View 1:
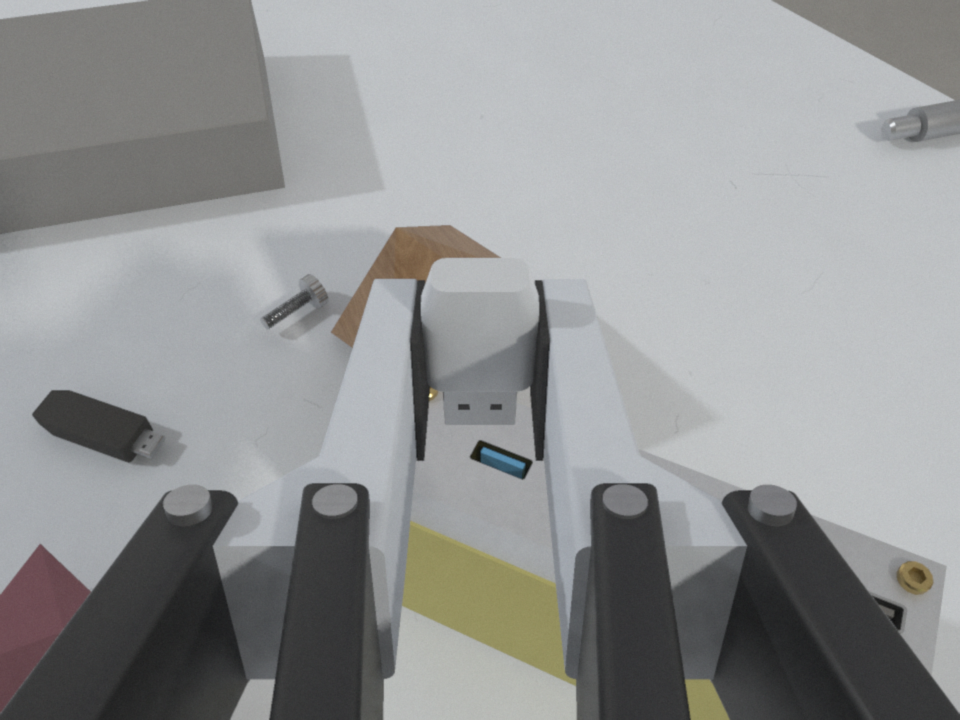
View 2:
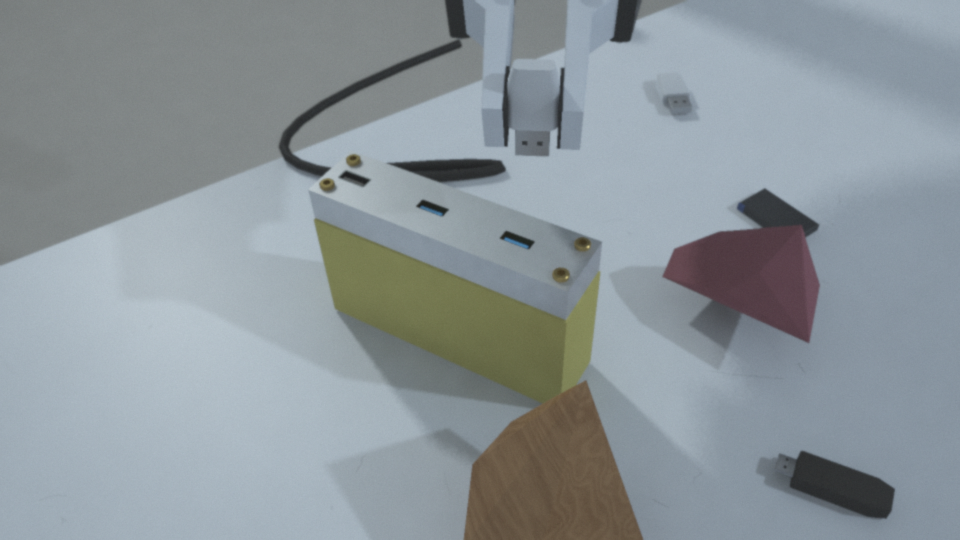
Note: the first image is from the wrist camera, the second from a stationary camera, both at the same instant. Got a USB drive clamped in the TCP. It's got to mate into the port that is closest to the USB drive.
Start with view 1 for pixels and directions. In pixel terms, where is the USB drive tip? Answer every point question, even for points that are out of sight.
(480,414)
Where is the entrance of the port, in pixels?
(501,459)
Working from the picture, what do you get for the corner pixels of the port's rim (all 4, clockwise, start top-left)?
(478,438), (533,460), (524,480), (468,458)
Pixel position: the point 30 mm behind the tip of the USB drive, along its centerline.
(480,299)
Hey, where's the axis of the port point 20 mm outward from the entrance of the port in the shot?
(503,406)
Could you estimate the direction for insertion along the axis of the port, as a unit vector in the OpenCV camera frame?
[0.00, 0.60, 0.80]
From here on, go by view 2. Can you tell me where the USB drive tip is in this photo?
(532,152)
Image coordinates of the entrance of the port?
(517,240)
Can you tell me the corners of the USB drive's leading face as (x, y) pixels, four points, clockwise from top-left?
(515,148), (549,149), (549,157), (514,155)
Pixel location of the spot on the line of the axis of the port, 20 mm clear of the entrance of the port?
(517,199)
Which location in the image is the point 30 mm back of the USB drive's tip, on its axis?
(533,78)
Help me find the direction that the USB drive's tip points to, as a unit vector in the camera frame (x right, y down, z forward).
[0.03, 0.69, 0.72]
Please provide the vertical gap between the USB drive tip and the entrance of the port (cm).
3.29 cm
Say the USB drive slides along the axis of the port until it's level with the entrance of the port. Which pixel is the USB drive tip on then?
(530,221)
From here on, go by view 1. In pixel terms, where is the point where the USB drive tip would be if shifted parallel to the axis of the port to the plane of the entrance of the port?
(480,503)
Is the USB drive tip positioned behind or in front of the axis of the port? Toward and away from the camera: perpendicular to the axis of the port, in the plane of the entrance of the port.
In front
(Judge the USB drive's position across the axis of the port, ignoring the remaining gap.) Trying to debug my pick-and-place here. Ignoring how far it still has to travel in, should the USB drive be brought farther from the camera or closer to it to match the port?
Farther
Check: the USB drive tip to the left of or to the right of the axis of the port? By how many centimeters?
Left, 0.42 cm
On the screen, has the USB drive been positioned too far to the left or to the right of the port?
It has been positioned too far to the left.
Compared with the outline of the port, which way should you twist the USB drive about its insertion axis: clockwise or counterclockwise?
Twist it clockwise.
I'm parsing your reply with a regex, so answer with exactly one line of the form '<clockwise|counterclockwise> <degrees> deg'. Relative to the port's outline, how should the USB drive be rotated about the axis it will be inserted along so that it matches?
clockwise 24.8 deg
